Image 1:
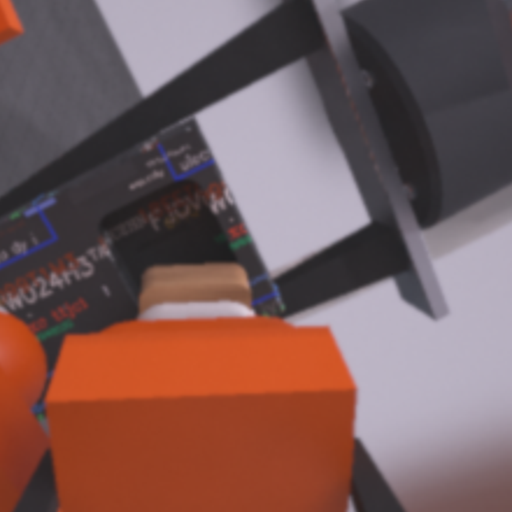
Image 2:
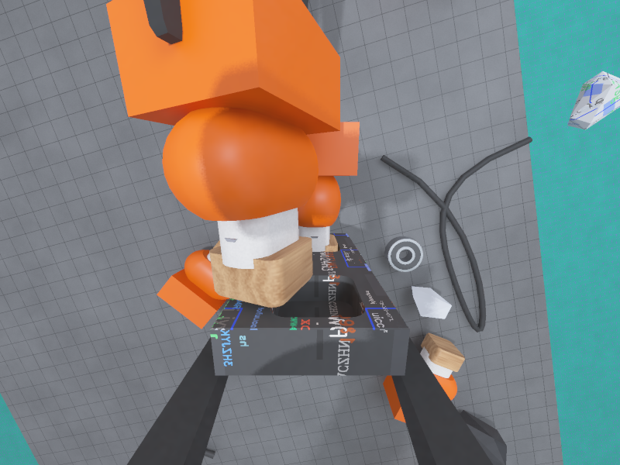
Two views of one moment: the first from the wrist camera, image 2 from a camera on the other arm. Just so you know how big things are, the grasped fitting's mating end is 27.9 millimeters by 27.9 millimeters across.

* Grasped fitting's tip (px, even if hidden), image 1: [195, 311]
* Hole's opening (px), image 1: [168, 248]
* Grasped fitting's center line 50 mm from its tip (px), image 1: [200, 408]
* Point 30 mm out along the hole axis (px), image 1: [164, 287]
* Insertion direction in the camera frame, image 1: [-0.03, -0.40, 0.91]
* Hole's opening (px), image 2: [316, 292]
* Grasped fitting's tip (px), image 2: [267, 283]
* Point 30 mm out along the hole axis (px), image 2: [317, 212]
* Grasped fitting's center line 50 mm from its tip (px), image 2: [255, 140]
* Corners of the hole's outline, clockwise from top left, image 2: [280, 275], [351, 275], [369, 317], [267, 317]
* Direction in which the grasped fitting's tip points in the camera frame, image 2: [0.03, 0.97, 0.23]
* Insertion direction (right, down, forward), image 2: [0.00, 0.97, 0.23]
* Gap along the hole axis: 0.0031 m
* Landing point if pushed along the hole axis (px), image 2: [267, 291]
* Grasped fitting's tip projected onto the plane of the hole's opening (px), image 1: [195, 306]

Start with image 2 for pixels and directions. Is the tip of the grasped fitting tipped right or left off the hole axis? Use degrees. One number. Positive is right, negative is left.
+2

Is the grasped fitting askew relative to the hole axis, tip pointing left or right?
Right

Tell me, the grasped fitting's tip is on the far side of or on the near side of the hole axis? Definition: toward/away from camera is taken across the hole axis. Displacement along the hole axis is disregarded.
Far side

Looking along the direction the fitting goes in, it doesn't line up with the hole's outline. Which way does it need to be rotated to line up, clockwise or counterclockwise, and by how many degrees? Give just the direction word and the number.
counterclockwise 24

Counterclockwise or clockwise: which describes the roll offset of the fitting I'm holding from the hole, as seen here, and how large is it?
Clockwise, 24°.
